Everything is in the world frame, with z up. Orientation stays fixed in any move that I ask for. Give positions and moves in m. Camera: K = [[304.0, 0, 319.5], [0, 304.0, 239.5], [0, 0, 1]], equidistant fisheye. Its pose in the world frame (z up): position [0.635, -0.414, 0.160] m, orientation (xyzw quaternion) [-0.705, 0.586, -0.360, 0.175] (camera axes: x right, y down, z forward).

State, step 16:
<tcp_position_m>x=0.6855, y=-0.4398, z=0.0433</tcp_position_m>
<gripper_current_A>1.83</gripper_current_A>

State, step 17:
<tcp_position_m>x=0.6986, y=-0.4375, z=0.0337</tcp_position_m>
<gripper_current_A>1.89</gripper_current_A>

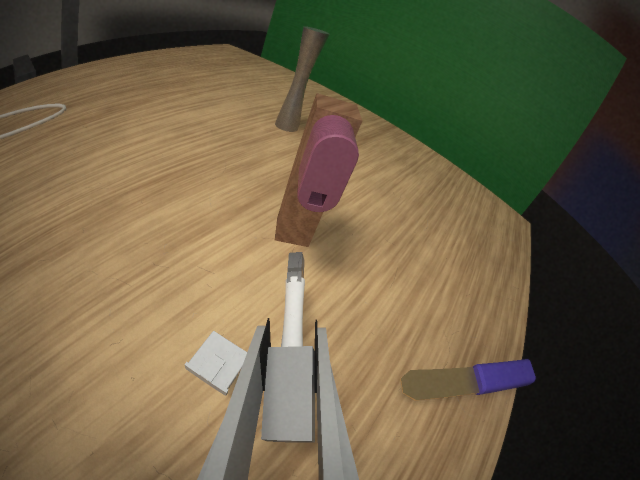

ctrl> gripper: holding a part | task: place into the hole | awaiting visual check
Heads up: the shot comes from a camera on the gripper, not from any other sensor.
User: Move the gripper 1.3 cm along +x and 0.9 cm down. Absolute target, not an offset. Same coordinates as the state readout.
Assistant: x=0.7116, y=-0.4375, z=0.0247

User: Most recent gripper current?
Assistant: 1.89 A
